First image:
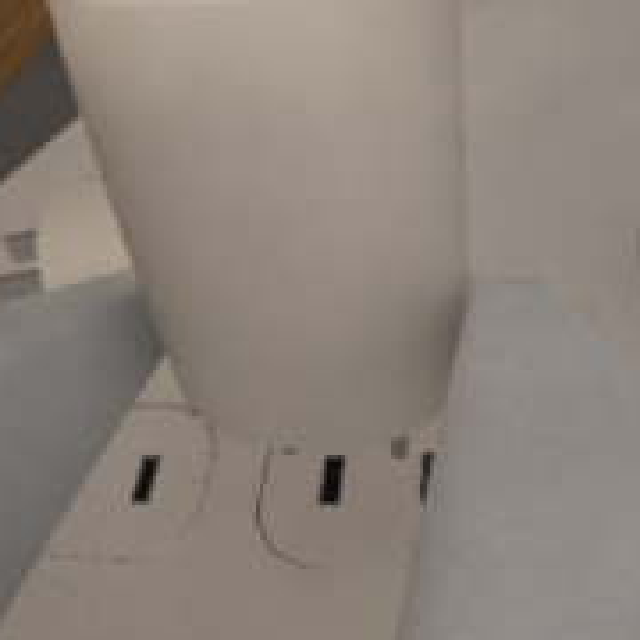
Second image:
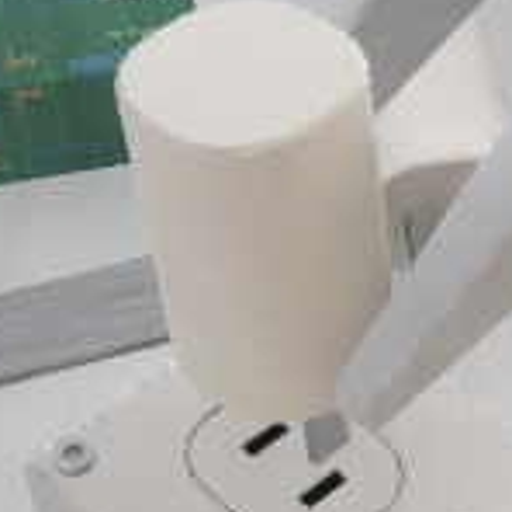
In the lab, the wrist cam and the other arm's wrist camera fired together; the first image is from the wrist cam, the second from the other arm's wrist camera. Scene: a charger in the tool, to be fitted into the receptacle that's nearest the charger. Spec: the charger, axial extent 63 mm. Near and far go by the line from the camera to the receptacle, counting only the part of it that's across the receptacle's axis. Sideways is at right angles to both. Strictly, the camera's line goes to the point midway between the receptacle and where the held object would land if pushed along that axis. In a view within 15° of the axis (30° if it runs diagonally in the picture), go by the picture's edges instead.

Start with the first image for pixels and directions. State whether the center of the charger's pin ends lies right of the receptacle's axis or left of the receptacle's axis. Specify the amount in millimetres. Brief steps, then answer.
Leading end at (347, 436), receptacle at (381, 478)
Gap along the axis ≈ 9.3 mm
Pushed straight in, it lands at (365, 479)
Its miss has a component of 14.8 px left
Scale that way ≈ 8.05 px/mm
Offset = 14.8 / 8.05 = 1.8 mm
Final answer: left, 1.8 mm
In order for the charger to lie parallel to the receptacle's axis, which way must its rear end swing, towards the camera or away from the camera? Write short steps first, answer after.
If it were straight, the charger would be seen about 38° from end-on
It's seen about 36° from end-on
Its rear end leans 38 - 36 = 2° towards the camera, so its leading end points away from the camera
Final answer: away
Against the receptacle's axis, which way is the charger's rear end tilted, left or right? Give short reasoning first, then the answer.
Leading end at (347, 436)
50 mm back along its center line: (271, 61)
If it were straight, that would be at (206, 65)
The difference has a component of 62.5 px right
At about 12.5 px/mm, that's 62.5 / 12.5 = 5.0 mm
Its rear end leans asin(5.0 / 50) = 6° that way, so its leading end points left
Final answer: right
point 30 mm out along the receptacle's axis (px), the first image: (317, 315)
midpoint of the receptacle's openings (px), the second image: (293, 463)
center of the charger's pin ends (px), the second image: (300, 430)
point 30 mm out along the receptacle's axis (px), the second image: (283, 326)
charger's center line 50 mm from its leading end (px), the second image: (254, 155)
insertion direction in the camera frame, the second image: [0.01, 0.68, 0.73]
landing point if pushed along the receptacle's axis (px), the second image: (303, 470)
